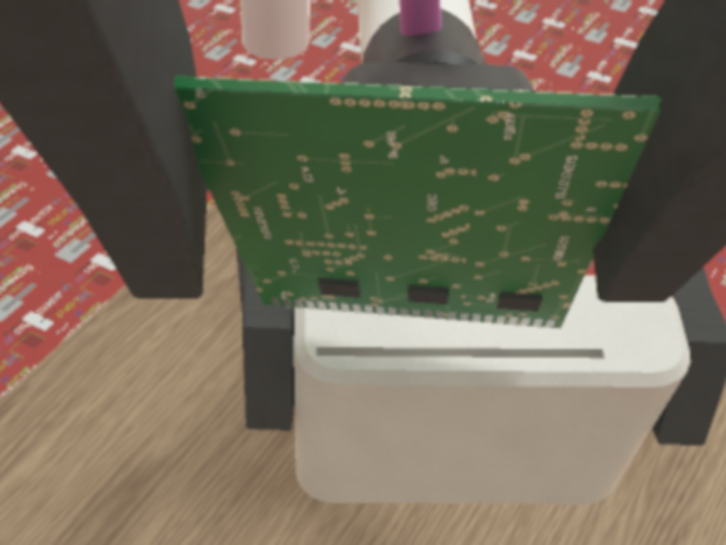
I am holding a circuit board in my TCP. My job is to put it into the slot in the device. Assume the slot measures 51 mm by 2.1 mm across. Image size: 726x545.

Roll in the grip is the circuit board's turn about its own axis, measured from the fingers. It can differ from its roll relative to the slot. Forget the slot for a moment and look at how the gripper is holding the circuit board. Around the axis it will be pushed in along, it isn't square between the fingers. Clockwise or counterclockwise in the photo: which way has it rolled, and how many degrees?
clockwise, 7 degrees
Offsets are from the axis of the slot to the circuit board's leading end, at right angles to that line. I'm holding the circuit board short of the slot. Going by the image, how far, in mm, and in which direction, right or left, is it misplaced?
10.0 mm, left
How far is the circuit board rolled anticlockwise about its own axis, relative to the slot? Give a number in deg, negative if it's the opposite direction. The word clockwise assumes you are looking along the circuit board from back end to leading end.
-8
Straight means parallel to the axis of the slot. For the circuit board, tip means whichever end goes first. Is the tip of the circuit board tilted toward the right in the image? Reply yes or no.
yes
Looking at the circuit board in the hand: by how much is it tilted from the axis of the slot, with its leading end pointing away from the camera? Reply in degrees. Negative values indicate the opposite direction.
20
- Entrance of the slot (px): [460, 352]
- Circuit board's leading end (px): [409, 312]
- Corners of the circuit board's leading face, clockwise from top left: [268, 297], [557, 319], [557, 329], [267, 305]
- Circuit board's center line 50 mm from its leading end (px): [403, 165]
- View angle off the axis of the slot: 38°
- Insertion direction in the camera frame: [0.00, 0.52, 0.85]
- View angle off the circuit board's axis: 20°
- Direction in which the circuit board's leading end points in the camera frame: [0.12, 0.21, 0.97]
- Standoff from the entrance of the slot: 8.5 mm
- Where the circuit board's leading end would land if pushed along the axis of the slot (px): [404, 343]
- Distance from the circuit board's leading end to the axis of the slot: 10.0 mm
